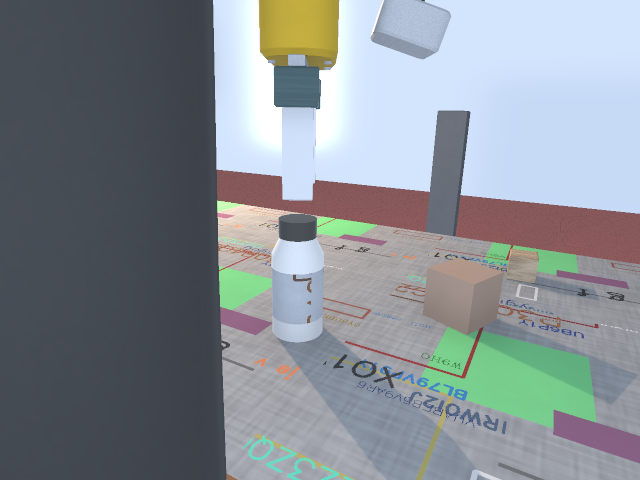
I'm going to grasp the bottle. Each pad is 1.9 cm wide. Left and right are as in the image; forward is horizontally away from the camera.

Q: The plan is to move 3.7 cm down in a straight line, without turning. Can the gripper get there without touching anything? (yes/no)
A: yes
